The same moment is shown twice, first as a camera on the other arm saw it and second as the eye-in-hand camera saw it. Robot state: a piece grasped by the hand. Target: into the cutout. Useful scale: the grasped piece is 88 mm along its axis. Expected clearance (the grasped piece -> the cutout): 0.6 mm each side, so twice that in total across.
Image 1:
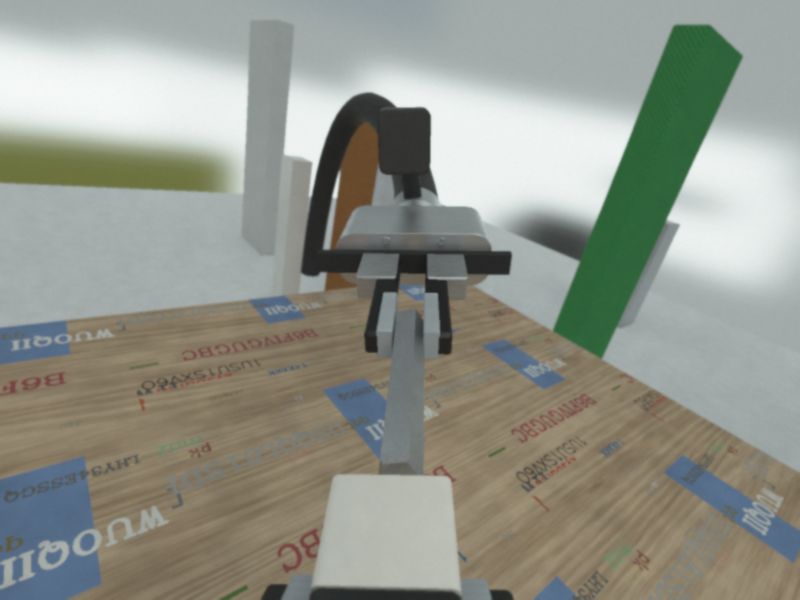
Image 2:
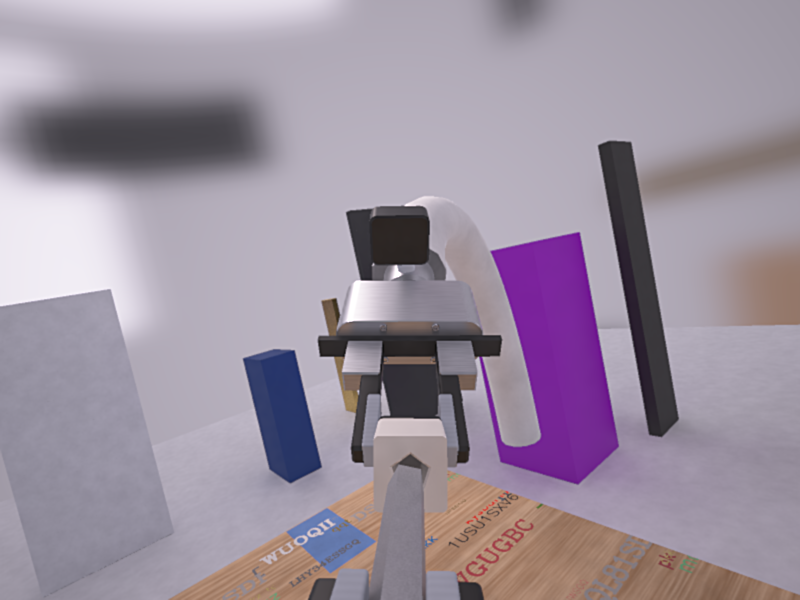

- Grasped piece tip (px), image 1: [398, 474]
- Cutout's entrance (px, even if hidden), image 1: [392, 513]
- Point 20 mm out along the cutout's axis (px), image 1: [395, 455]
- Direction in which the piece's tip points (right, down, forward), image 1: [-0.05, 0.49, -0.87]
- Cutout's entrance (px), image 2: [410, 474]
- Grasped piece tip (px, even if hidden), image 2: [407, 481]
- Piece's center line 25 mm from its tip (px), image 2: [404, 511]
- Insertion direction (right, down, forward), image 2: [0.02, 0.01, 1.00]
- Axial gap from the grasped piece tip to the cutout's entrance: 11.5 mm
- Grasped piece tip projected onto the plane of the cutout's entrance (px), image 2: [407, 469]
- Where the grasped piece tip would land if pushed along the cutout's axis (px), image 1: [397, 509]

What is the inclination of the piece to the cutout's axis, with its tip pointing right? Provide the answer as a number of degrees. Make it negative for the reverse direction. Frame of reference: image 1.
-1

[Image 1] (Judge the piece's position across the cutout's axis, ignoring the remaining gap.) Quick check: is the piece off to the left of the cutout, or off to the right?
It's off to the right.

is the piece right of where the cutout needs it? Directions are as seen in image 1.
yes

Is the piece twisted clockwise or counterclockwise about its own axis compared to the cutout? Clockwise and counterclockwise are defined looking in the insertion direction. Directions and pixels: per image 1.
Counterclockwise

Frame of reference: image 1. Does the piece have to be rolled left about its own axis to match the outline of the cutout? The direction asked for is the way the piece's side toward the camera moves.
Yes

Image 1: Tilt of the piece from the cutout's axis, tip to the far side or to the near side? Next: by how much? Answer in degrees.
1° to the far side

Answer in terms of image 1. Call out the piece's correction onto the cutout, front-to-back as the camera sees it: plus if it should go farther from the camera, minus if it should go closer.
+1.9 mm

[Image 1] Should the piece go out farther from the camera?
Yes
